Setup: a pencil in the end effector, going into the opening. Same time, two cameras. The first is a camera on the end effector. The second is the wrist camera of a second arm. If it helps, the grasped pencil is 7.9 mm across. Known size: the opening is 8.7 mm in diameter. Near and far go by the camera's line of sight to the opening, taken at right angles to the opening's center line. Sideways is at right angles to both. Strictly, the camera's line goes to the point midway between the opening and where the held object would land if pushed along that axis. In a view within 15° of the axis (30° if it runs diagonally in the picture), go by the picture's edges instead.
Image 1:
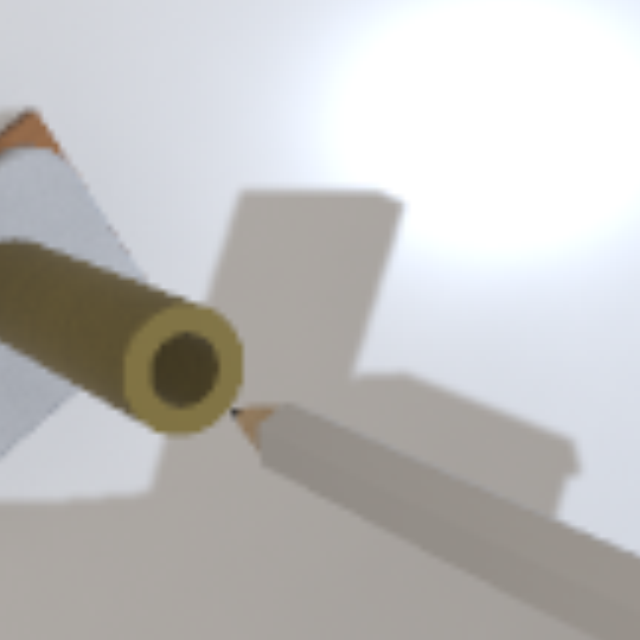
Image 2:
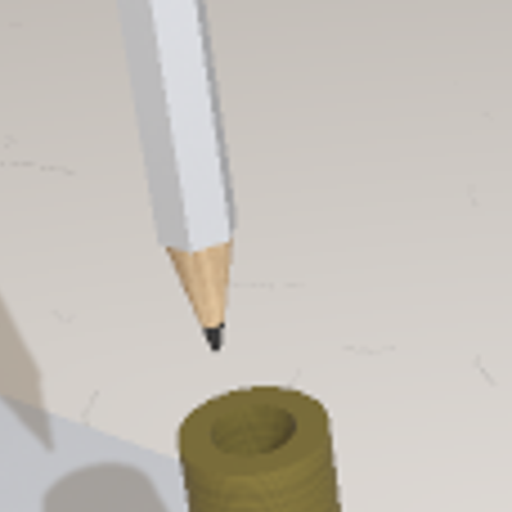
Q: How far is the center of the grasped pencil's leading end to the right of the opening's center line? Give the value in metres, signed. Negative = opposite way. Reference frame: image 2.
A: -0.0023

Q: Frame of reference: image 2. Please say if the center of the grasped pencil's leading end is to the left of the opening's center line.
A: yes

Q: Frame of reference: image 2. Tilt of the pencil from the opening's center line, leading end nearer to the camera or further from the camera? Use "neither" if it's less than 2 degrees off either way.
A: neither

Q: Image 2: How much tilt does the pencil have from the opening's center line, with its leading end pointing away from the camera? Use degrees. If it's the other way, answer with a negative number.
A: 0

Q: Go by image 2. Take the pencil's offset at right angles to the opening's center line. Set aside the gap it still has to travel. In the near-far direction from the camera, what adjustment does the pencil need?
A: Move it farther from the camera.

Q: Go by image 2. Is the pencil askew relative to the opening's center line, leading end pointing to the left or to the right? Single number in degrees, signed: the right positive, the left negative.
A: 0
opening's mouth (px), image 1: [184, 370]
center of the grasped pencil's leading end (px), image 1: [234, 411]
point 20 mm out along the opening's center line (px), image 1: [261, 406]
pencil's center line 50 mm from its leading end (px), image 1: [492, 536]
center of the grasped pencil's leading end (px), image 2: [216, 349]
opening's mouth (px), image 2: [253, 429]
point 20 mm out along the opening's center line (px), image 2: [226, 256]
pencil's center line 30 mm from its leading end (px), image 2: [171, 64]
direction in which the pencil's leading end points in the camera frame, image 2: [0.11, 0.86, 0.50]
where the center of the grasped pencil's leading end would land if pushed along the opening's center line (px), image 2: [231, 442]
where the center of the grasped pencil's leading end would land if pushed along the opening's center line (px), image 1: [193, 392]

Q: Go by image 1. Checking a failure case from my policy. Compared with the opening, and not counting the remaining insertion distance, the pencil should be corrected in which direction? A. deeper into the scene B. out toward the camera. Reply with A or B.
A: B

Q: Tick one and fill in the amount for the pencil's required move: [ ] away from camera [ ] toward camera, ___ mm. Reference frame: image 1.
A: Toward camera, 2.3 mm
